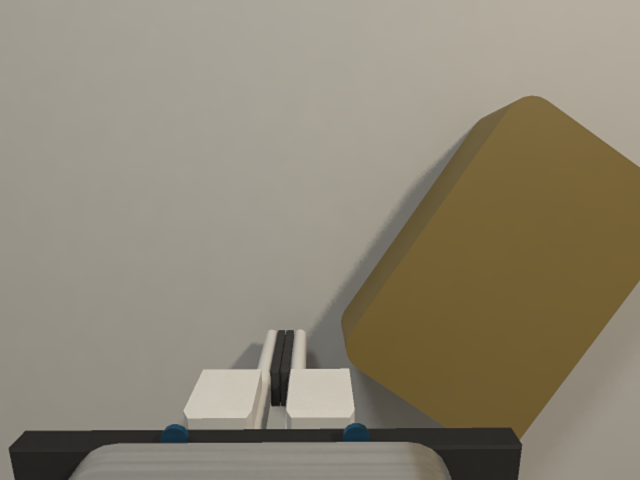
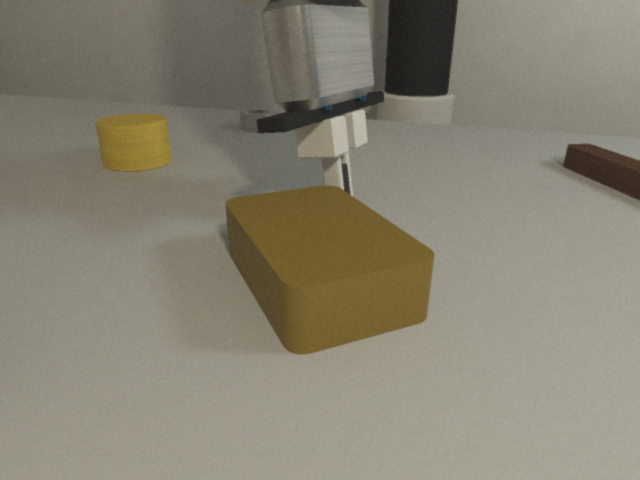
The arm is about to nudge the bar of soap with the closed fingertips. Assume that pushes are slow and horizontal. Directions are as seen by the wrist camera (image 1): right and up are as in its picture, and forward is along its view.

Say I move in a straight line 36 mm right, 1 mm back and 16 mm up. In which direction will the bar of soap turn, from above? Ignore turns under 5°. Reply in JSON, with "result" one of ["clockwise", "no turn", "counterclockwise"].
{"result": "no turn"}

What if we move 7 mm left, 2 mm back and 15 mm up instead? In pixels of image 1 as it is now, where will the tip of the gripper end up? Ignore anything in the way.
(264, 297)
